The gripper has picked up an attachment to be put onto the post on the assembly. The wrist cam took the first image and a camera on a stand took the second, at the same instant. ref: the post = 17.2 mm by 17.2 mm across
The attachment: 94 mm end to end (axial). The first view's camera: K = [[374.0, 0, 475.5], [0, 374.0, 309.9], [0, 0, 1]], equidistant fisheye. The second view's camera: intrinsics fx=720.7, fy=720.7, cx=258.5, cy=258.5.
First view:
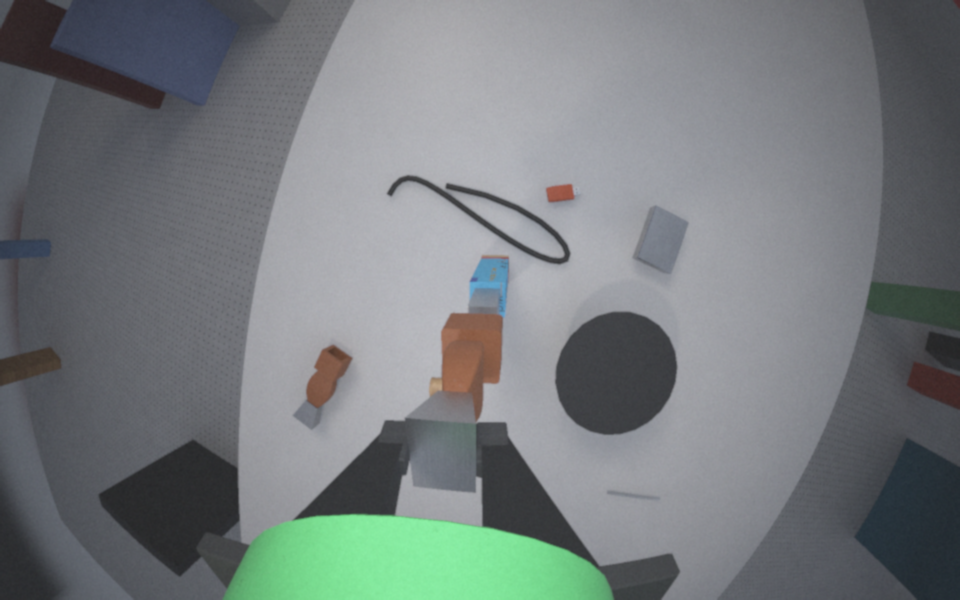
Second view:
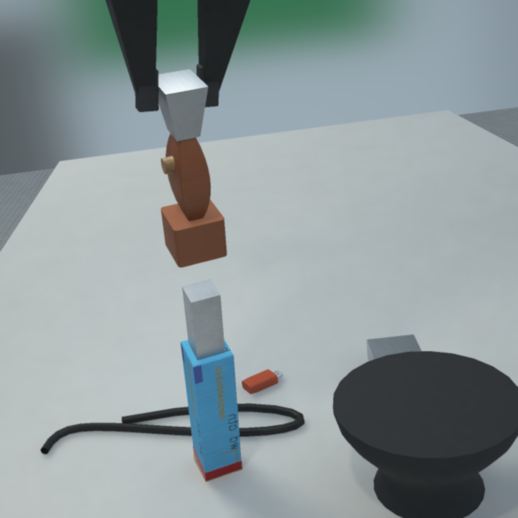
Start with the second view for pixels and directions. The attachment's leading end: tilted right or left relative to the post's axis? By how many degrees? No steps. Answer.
0 deg

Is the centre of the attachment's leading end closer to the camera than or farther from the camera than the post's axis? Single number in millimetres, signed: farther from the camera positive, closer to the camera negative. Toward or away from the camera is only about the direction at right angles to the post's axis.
0

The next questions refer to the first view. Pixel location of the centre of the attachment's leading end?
(476, 338)

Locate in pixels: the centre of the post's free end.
(481, 320)

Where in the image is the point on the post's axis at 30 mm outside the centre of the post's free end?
(476, 340)

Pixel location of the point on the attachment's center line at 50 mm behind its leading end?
(462, 386)

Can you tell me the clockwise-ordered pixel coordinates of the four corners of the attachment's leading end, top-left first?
(449, 312), (503, 314), (501, 363), (450, 360)

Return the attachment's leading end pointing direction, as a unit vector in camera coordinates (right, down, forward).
[0.11, -0.31, 0.94]

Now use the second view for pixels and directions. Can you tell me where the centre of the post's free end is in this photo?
(201, 290)

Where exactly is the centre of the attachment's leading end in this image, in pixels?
(195, 249)

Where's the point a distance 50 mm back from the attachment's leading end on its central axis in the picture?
(187, 166)

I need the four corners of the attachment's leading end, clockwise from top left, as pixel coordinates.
(164, 243), (211, 232), (228, 256), (178, 268)

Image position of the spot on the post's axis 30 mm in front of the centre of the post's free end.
(196, 245)

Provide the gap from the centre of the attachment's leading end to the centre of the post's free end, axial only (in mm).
27 mm

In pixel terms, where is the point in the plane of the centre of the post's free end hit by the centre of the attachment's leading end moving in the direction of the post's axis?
(199, 290)

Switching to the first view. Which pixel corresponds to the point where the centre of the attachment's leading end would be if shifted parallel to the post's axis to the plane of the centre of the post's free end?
(480, 320)
